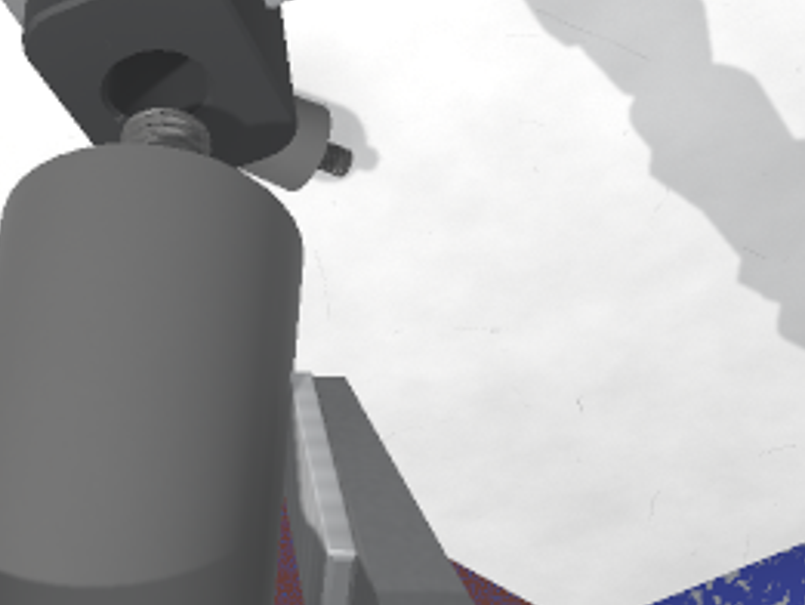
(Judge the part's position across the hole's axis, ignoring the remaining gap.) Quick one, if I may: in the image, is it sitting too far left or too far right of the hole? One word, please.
right
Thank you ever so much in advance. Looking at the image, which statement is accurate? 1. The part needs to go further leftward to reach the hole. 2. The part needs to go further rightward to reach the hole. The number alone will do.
1
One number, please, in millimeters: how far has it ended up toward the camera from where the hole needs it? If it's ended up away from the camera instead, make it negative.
-3 mm
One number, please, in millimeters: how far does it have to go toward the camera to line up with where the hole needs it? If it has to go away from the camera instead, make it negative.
+3 mm
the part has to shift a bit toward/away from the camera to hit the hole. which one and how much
toward, 3 mm
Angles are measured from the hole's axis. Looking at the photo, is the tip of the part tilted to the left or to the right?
To the right.
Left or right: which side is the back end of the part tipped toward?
Left
